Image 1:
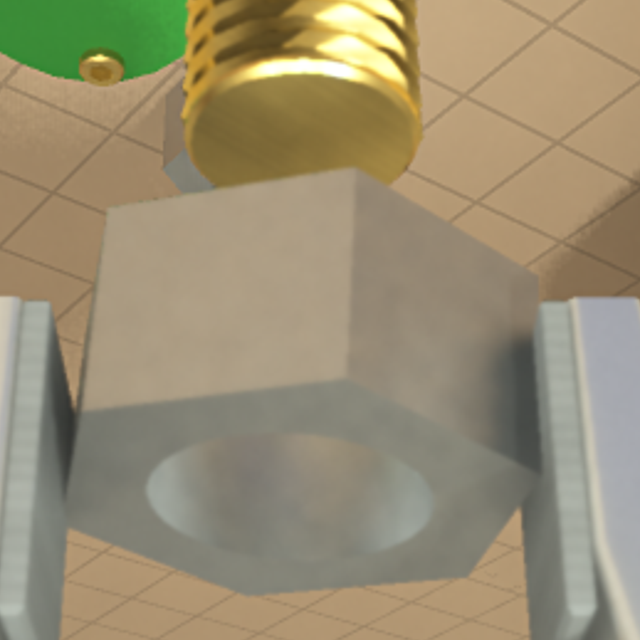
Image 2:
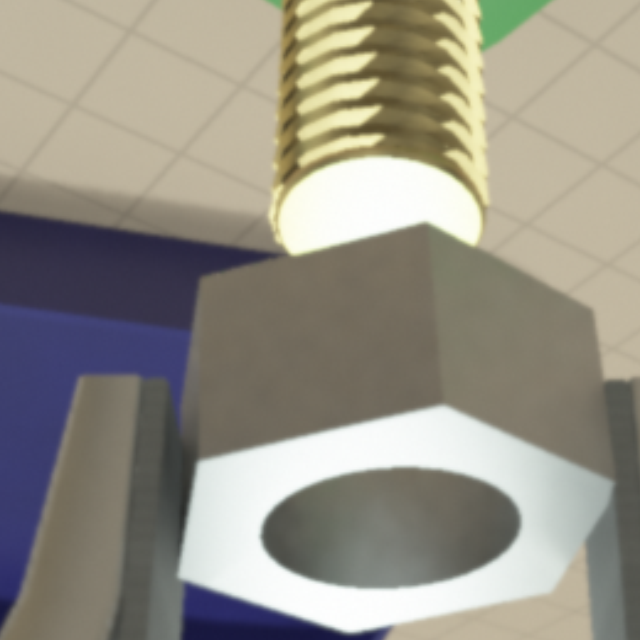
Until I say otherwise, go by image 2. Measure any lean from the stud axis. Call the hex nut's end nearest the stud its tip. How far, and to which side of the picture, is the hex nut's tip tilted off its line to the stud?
3.0° to the left

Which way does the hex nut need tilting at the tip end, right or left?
Right

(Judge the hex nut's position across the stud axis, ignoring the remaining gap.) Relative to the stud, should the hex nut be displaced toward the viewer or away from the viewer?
Away from the viewer

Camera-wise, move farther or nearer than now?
Farther

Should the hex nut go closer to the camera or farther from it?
Farther
